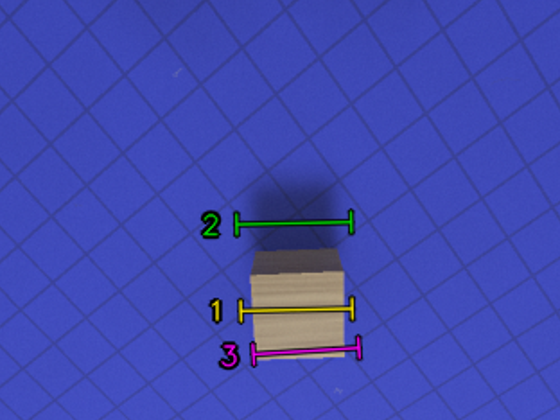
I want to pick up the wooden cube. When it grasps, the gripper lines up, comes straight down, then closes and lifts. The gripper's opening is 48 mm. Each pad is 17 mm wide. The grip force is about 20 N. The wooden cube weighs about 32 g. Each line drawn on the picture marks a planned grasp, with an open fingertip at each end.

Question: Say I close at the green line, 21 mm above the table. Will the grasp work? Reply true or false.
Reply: false
